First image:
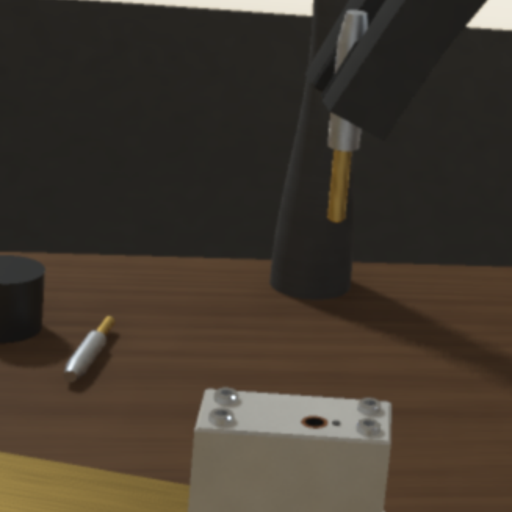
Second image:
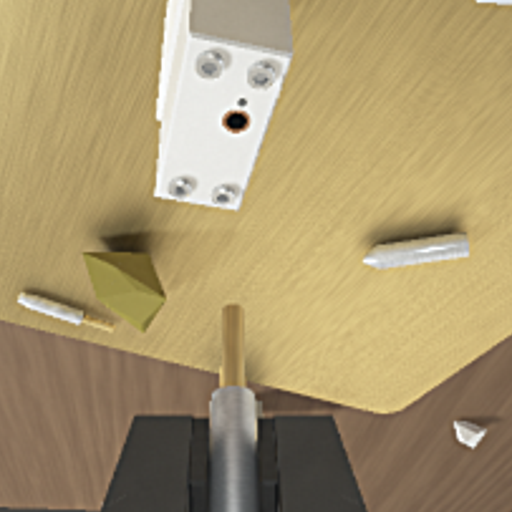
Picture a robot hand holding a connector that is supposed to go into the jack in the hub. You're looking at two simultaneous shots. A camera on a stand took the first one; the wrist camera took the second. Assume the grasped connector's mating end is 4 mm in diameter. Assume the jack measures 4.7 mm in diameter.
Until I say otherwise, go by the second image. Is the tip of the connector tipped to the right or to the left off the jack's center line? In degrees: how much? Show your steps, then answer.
Tip at [233, 307]
30 mm back along its center line: [233, 465]
If it were straight, that would be at [233, 465]
The difference has a component of 0.0 px to the right
At about 6.54 px/mm, that's 0.0 / 6.54 = 0.0 mm
Its tail end leans asin(0.0 / 30) = 0° that way
Answer: 0 degrees
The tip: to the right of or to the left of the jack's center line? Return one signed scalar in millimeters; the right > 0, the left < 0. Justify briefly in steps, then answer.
Tip at [233, 307], jack at [236, 121]
Gap along the axis ≈ 51.3 mm
Pushed straight in, it lands at [232, 119]
Its miss has a component of 3.8 px to the left
Scale that way ≈ 4.55 px/mm
Offset = 3.8 / 4.55 = 0.8 mm
Answer: -0.8
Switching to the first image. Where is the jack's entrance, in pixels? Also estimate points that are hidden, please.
[314, 422]
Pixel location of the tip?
[336, 219]
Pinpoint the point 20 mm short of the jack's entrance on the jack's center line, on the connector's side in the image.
[322, 345]
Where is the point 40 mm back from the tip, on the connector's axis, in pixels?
[352, 53]
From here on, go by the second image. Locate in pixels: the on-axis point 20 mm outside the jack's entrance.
[236, 185]
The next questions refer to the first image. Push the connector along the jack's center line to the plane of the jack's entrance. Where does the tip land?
[315, 420]
